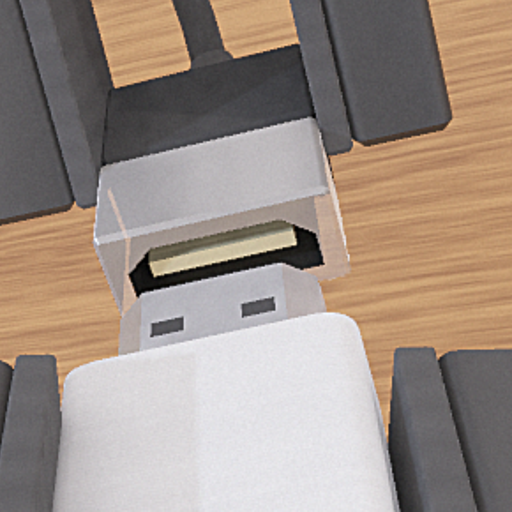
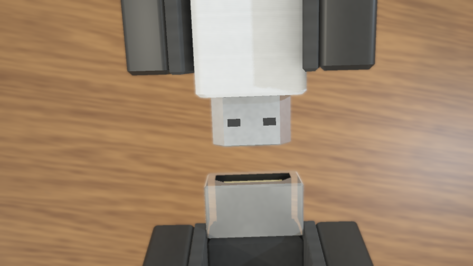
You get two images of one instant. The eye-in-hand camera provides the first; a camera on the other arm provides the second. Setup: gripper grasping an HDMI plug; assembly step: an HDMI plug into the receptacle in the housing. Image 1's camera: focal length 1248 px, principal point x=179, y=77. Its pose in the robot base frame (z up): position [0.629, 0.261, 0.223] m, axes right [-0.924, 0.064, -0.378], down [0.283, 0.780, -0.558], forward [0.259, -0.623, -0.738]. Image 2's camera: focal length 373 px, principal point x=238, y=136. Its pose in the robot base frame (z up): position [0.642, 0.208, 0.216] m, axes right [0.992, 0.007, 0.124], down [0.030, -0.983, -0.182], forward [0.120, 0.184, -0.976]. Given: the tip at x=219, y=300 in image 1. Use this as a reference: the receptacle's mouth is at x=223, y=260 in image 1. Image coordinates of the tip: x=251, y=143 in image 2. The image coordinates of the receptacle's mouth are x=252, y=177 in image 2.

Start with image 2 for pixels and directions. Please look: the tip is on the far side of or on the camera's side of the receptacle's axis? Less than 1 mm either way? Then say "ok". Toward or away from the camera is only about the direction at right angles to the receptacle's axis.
Camera's side

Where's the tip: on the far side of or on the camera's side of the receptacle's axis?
Camera's side
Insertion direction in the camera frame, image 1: [0.00, -0.49, 0.87]
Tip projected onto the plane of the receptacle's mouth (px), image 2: x=252, y=181
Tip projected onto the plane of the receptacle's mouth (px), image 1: x=216, y=237
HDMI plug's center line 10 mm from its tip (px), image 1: x=223, y=404

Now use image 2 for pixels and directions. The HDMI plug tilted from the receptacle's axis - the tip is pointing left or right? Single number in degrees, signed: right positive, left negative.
0.0
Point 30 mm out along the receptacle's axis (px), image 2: x=248, y=13

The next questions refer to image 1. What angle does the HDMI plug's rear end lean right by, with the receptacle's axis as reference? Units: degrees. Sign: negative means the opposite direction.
0.0

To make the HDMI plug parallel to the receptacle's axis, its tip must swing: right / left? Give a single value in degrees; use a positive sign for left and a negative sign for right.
0.0

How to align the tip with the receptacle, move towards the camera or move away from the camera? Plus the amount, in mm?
2.1 mm away

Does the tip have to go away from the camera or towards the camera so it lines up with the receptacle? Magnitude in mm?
2.1 mm away
